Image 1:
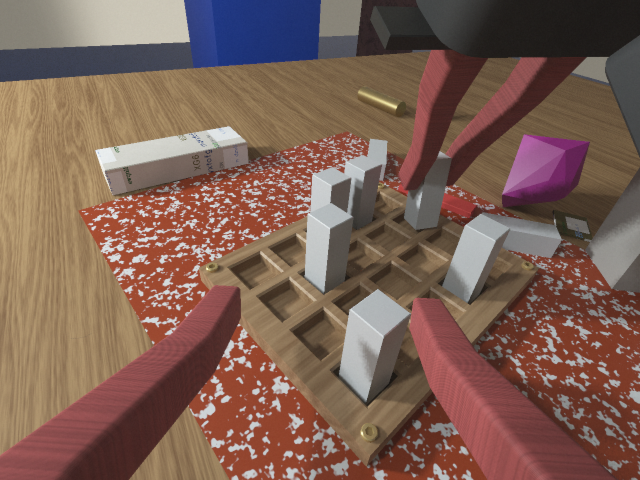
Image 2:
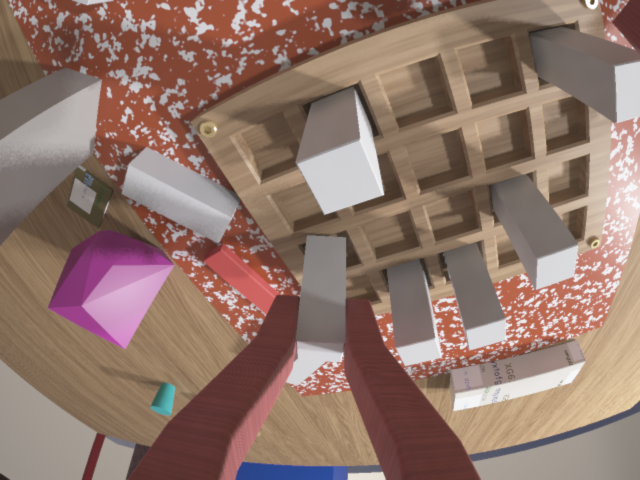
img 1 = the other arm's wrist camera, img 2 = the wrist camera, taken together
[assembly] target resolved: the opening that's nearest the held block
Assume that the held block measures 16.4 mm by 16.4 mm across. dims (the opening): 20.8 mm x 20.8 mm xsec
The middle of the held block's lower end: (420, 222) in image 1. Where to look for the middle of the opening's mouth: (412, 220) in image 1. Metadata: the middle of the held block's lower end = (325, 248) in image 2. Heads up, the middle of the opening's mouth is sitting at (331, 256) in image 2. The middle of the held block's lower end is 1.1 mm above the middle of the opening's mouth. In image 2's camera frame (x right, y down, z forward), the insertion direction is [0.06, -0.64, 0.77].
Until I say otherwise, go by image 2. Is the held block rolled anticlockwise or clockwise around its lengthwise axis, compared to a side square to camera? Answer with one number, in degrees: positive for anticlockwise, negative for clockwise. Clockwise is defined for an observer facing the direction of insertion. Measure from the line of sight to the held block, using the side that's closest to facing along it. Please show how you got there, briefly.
Across its leading end, its midline runs from (307, 247) to (344, 249)
Square to the camera, that would run from (307, 247) to (344, 249)
So it's rolled about 0°
Answer: 0
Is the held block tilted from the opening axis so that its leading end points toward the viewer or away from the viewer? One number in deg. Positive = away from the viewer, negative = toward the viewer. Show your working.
If it were straight, the held block would be seen about 41° from end-on
It's seen about 48° from end-on
Its back end leans 48 - 41 = 7° away from the viewer, so its leading end points toward the viewer
Answer: -7
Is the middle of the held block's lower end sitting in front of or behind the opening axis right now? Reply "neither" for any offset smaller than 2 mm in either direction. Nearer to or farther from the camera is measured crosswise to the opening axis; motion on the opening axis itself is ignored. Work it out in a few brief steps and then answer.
Image 2: leading end at (325, 248), opening at (331, 256)
Image 1: leading end at (420, 222), opening at (412, 220)
Let g be the gap along the axis, d the offset away from image 2's camera, and s the offset to the right in image 2
s ≈ -2.9 mm
In image 2 it looks -3.0 mm out along the axis: 0.68 g + 0.74 d + 0.01 s = -3.0
In image 1 it looks 5.3 mm across the axis (right is positive): -0.59 d - 0.81 s = 5.3
Solving: g = 1.1 mm, d = -5.0 mm
Answer: In front
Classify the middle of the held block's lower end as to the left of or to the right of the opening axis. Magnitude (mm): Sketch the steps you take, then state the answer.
Leading end at (325, 248), opening at (331, 256)
Gap along the axis ≈ 1.1 mm
Pushed straight in, it lands at (325, 247)
Its miss has a component of 6.4 px to the left
Scale that way ≈ 2.25 px/mm
Offset = 6.4 / 2.25 = 2.8 mm
Answer: Left, 2.8 mm
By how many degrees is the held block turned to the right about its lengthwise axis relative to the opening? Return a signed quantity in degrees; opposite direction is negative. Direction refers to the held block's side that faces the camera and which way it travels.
26
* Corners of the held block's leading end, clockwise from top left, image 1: (403, 218), (424, 215), (436, 227), (415, 230)
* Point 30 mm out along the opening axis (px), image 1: (422, 183)
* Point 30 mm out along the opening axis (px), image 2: (329, 308)
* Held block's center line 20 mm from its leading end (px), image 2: (323, 285)
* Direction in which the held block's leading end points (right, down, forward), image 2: [0.05, -0.72, 0.69]
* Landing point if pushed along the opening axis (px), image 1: (419, 223)
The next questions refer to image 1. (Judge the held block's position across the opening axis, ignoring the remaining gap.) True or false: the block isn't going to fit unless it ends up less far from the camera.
False
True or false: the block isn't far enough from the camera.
True
